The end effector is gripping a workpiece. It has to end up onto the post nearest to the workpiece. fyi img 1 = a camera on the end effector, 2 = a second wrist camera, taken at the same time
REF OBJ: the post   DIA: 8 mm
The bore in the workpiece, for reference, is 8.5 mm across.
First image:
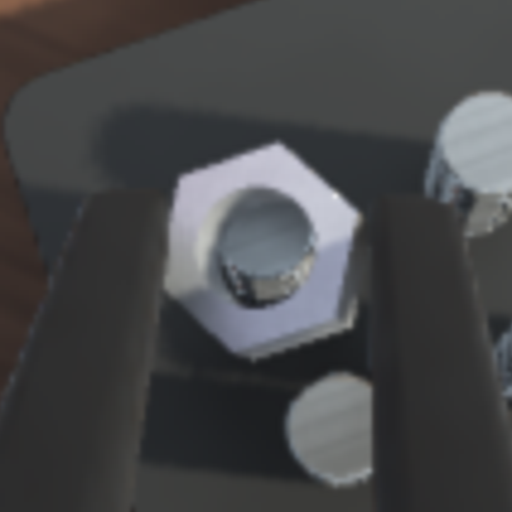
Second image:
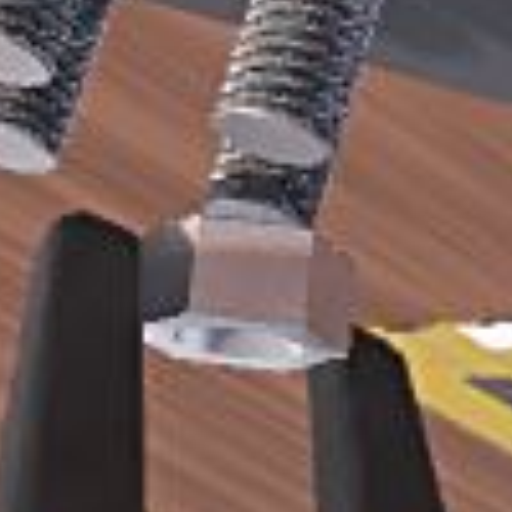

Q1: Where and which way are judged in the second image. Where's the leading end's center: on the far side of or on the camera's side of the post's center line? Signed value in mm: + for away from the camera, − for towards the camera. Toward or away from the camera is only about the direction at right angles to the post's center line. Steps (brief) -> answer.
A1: Leading end at (248, 244), post at (256, 223)
Gap along the axis ≈ 2.7 mm
Pushed straight on, it lands at (260, 207)
Its miss has a component of 15.5 px towards the camera
Scale that way ≈ 4.88 px/mm
Offset = 15.5 / 4.88 = 3.2 mm
=> -3.2

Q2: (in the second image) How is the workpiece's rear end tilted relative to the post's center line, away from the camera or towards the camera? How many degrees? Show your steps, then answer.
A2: If it were straight, the workpiece would be seen about 71° from end-on
It's seen about 75° from end-on
Its rear end leans 75 - 71 = 4° away from the camera, so its leading end points towards the camera
=> 4° away

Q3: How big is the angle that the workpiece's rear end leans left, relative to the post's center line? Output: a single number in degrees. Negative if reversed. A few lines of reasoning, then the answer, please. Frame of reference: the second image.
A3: Leading end at (248, 244)
10 mm back along its center line: (231, 390)
If it were straight, that would be at (205, 383)
The difference has a component of 27.1 px right
At about 15.32 px/mm, that's 27.1 / 15.32 = 1.8 mm
Its rear end leans asin(1.8 / 10) = 10° that way, so its leading end points left
=> -10
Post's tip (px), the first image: (264, 223)
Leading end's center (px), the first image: (277, 259)
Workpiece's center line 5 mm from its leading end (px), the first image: (261, 250)
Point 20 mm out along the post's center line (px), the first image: (253, 177)
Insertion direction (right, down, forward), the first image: [-0.13, 0.26, 0.96]
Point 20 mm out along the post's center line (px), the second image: (171, 499)
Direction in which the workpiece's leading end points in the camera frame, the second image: [0.10, -0.96, 0.28]
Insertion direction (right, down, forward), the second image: [0.26, -0.90, 0.34]
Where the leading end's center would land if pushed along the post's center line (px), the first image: (278, 264)
